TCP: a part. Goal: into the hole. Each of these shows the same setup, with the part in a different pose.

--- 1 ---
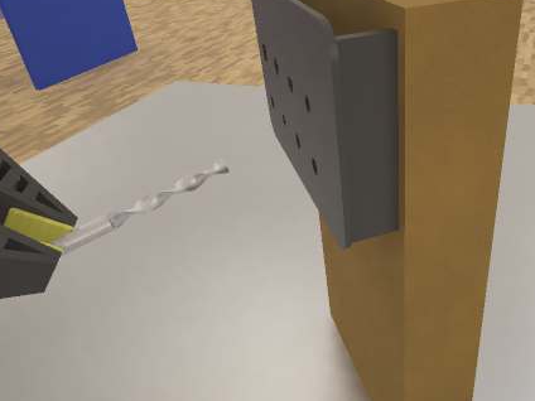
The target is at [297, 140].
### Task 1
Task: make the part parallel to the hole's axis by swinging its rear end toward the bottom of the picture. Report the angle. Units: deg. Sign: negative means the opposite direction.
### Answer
-14
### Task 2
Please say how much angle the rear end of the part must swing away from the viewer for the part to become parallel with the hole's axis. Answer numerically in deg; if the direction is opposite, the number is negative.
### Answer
10
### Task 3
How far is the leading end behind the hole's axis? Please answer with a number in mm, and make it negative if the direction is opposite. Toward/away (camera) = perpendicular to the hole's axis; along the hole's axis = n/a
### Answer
0.1

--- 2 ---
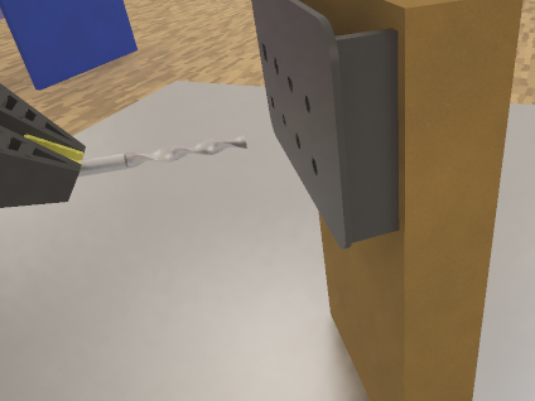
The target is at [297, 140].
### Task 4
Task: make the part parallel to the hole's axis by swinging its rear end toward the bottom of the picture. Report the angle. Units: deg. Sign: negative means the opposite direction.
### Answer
2
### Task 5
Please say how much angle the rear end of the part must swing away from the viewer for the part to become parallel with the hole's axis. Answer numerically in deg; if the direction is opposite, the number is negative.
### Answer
2
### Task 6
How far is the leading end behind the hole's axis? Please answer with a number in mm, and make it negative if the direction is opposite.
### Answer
6.1

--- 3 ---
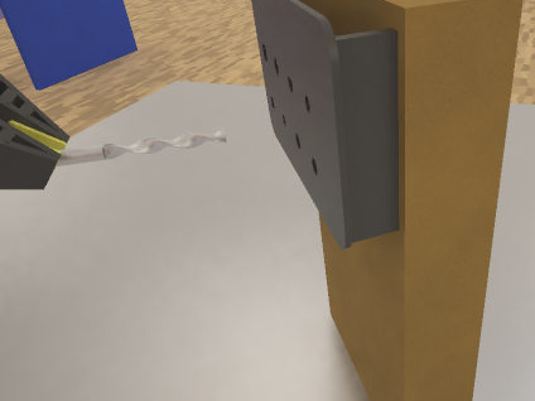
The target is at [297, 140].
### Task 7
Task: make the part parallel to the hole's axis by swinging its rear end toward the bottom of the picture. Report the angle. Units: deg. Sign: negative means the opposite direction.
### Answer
4
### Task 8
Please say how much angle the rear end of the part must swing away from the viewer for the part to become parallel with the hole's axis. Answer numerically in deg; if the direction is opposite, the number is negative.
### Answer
-3
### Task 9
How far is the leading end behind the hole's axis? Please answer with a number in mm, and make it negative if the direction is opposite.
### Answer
6.7

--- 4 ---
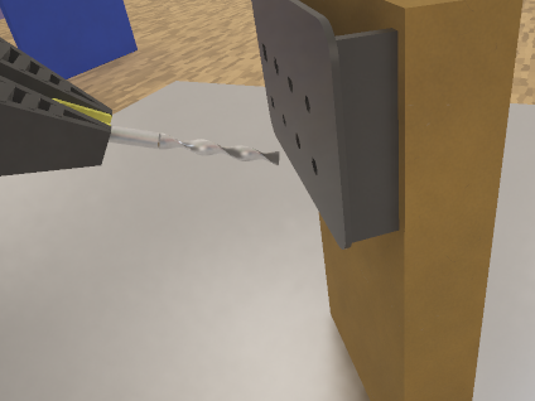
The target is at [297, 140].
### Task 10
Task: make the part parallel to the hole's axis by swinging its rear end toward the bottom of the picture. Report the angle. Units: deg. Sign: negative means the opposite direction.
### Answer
20
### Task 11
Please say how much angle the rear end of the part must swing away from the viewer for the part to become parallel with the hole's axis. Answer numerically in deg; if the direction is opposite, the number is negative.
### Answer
5
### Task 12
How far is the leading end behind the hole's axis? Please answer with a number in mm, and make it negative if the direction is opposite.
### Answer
1.8

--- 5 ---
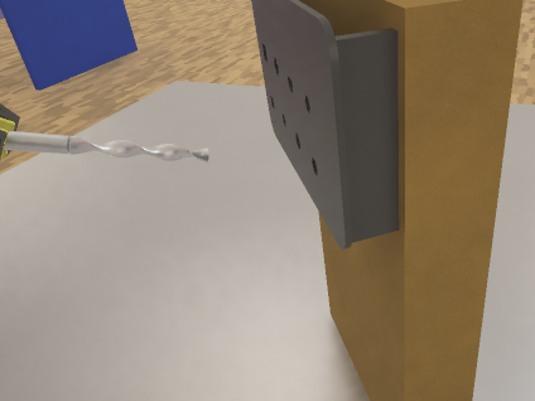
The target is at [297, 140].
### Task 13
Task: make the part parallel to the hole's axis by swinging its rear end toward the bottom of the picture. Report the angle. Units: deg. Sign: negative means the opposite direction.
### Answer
16
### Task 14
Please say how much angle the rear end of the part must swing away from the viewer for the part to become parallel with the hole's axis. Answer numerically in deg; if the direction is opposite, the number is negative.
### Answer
9
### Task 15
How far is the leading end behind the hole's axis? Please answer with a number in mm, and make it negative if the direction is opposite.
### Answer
-3.0

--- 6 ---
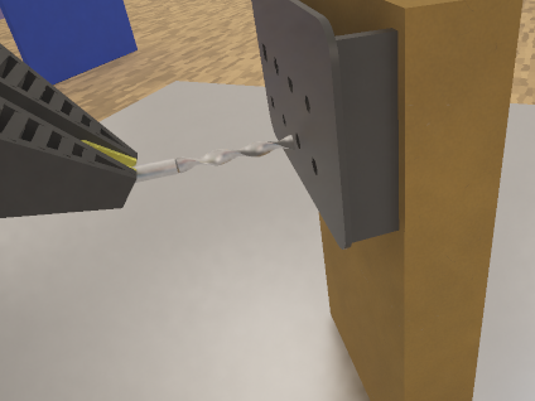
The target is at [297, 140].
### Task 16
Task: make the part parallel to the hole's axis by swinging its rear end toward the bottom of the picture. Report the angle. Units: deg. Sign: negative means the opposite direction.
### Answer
0
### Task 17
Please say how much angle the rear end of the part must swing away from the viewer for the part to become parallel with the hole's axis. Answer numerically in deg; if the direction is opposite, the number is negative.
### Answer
0
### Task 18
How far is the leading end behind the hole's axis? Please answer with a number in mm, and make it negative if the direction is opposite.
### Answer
0.0

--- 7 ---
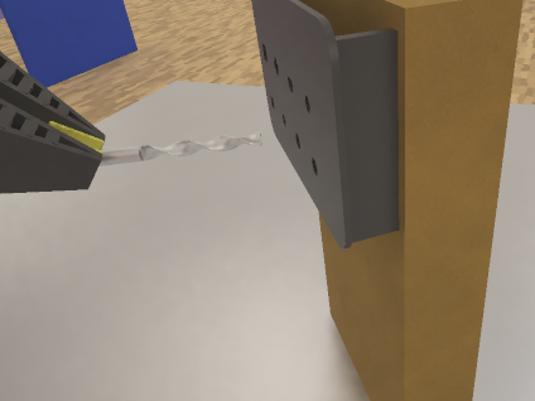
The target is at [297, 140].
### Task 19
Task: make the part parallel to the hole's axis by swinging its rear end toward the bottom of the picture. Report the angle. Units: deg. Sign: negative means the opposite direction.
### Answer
4
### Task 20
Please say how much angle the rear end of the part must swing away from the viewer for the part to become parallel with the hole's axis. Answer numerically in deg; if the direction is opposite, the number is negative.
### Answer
-11
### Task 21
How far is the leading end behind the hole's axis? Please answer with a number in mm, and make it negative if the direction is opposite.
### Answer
-1.2

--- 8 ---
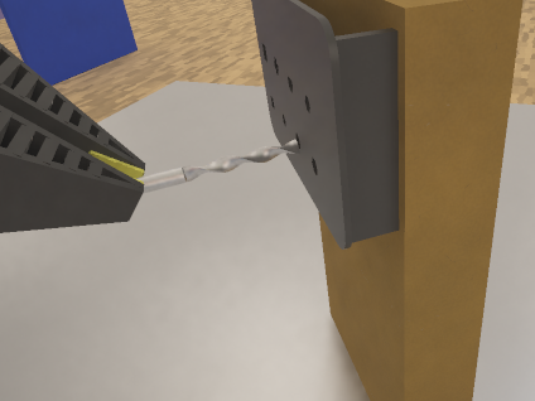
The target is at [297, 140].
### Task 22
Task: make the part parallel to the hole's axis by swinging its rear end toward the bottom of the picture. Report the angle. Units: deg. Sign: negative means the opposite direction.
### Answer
-2
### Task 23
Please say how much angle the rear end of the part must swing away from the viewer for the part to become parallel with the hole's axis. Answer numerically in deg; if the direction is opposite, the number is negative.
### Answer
3
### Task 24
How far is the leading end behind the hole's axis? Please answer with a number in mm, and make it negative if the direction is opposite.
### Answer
0.8
